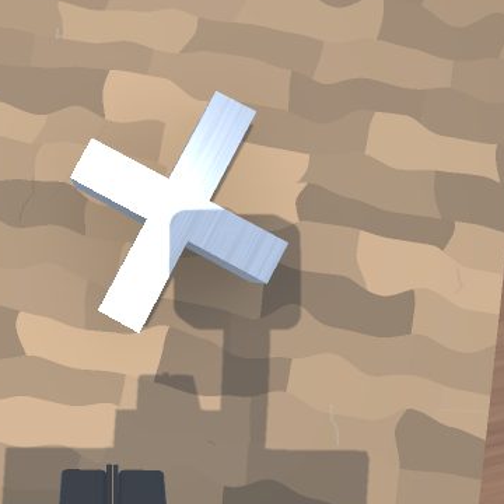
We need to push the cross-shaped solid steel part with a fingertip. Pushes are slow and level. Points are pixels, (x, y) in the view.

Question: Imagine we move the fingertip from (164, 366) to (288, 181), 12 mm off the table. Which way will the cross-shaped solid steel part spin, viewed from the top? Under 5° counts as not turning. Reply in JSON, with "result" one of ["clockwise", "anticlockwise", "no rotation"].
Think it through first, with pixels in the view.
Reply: In the view, it goes mostly up.
The center of mass is at (174, 213).
The push's line passes right of the center of mass.
Pushing up, right of the center of mass, turns it counterclockwise.
Answer: {"result": "anticlockwise"}
